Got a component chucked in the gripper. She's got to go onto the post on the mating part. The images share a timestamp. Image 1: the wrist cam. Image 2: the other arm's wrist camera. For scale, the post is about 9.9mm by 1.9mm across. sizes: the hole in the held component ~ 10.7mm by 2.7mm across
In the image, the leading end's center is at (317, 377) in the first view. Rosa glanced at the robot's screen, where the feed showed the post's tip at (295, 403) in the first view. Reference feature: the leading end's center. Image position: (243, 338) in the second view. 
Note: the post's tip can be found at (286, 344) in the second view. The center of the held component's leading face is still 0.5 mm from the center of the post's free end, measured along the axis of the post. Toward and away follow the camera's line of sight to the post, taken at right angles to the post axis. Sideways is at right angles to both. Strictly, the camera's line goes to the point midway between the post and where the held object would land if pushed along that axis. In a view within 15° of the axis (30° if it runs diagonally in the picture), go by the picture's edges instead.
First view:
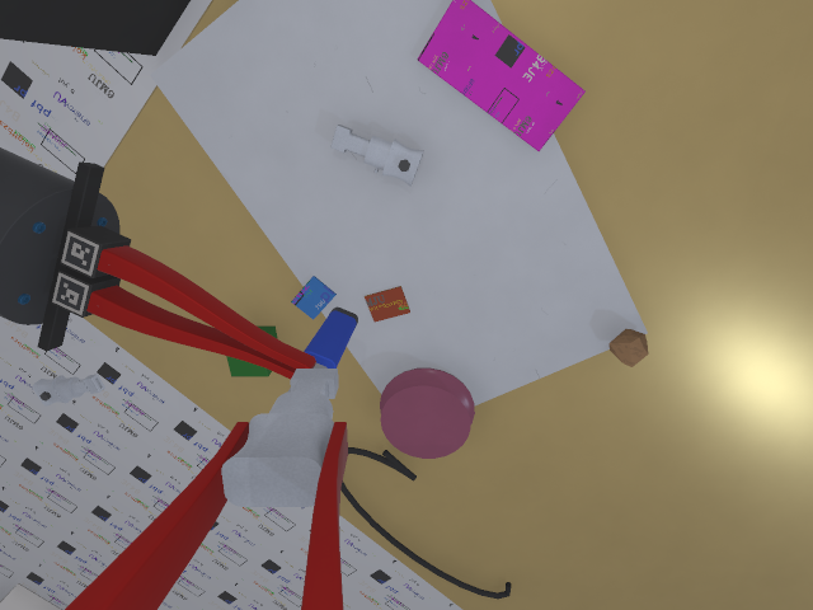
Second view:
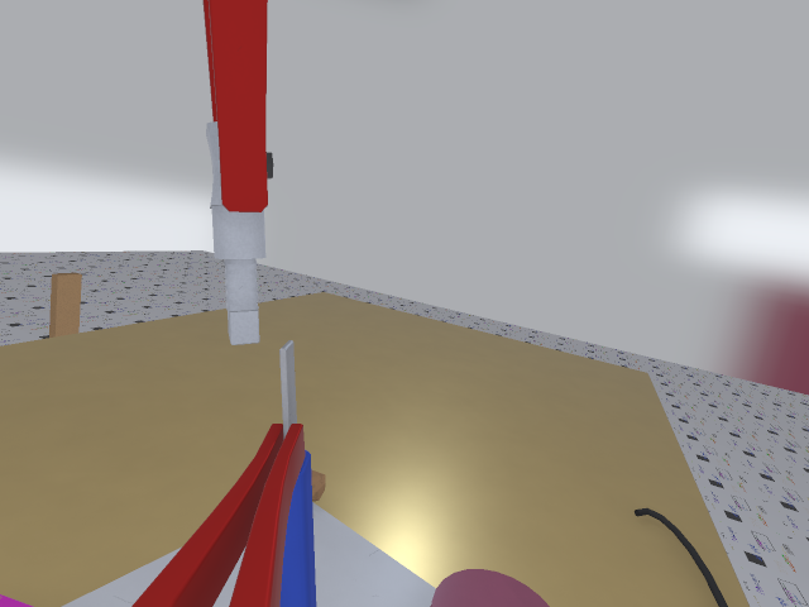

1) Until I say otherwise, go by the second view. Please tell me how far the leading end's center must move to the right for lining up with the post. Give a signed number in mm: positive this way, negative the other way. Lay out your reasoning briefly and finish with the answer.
Leading end at (243, 338), post at (286, 344)
Gap along the axis ≈ 0.5 mm
Pushed straight on, it lands at (243, 340)
Its miss has a component of 42.7 px to the left
Scale that way ≈ 3.42 px/mm
Offset = 42.7 / 3.42 = 12.5 mm
Final answer: +12.5
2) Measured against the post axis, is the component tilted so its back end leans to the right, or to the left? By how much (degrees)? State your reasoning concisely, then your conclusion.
Leading end at (243, 338)
30 mm back along its center line: (239, 241)
If it were straight, that would be at (237, 241)
The difference has a component of 1.7 px to the right
At about 3.52 px/mm, that's 1.7 / 3.52 = 0.5 mm
Its back end leans asin(0.5 / 30) = 1° that way, so its leading end points to the left
Final answer: right, 1°
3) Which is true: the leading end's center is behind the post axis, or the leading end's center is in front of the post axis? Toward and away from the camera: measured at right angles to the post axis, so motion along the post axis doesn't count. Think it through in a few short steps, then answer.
The second view: leading end at (243, 338), post at (286, 344)
The first view: leading end at (317, 377), post at (295, 403)
Let g be the gap along the axis, d the offset away from the second view's camera, and s the offset to the right in the second view
s ≈ -12.5 mm
In the second view it looks 2.6 mm out along the axis: 0.96 g + 0.27 d + 0.01 s = 2.6
In the first view it looks 2.6 mm across the axis (right is positive): 0.91 d + 0.42 s = 2.6
Solving: g = 0.4 mm, d = 8.6 mm
Final answer: behind
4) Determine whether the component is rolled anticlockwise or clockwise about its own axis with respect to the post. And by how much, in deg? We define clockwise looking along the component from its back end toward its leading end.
anticlockwise, 23°
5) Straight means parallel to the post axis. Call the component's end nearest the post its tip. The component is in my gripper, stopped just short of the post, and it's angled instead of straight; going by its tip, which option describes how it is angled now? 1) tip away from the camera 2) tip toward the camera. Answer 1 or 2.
2
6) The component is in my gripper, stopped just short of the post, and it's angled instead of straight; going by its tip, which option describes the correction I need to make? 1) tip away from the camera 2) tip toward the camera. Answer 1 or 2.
1
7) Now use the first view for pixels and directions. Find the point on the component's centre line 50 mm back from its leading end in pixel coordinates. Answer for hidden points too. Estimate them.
(284, 455)
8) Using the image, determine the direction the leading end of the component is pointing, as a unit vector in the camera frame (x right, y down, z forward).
[0.00, -0.28, 0.96]
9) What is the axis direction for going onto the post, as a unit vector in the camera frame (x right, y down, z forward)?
[0.04, -0.26, 0.97]
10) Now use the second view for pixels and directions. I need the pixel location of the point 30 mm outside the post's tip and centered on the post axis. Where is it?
(282, 244)
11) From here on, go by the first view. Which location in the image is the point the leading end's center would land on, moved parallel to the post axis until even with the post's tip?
(318, 377)
